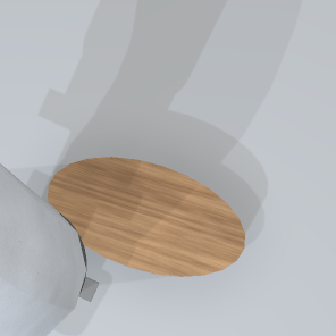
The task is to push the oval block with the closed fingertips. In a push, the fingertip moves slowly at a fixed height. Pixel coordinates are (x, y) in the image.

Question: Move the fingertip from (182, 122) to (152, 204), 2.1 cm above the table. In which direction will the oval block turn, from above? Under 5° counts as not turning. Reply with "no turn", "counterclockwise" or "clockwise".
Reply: no turn
